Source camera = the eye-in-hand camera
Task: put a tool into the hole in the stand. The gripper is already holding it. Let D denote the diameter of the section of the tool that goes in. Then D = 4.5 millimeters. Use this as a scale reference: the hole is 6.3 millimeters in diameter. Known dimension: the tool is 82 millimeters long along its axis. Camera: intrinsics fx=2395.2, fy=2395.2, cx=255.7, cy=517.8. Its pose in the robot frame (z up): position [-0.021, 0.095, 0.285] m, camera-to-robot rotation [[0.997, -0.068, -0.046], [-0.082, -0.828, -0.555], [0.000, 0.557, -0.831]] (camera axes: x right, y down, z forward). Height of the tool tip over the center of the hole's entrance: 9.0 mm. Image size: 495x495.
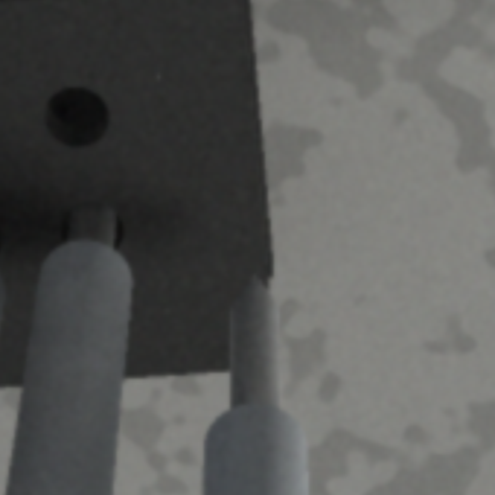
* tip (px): (254, 278)
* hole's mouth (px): (76, 117)
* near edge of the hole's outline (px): (78, 86)
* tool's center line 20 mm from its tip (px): (255, 385)
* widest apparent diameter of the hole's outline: 66 px
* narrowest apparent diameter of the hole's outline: 60 px
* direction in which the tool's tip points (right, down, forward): [0.00, -0.55, 0.83]
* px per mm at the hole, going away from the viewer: 9.6
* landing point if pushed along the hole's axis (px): (254, 235)
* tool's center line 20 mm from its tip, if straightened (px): (254, 385)
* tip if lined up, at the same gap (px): (70, 157)

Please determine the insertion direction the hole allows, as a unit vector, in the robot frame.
[0.00, 0.00, -1.00]

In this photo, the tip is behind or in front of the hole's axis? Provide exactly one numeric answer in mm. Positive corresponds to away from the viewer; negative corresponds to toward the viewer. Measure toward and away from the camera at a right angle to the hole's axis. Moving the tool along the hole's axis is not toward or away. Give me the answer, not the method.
11.1

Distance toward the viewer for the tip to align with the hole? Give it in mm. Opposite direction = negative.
11.1

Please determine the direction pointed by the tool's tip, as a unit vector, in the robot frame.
[0.00, 0.00, -1.00]

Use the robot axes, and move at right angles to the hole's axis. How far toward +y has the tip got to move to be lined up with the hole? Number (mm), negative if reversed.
14.0

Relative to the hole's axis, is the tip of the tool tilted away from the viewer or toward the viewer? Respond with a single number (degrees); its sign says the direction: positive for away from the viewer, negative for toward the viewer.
0
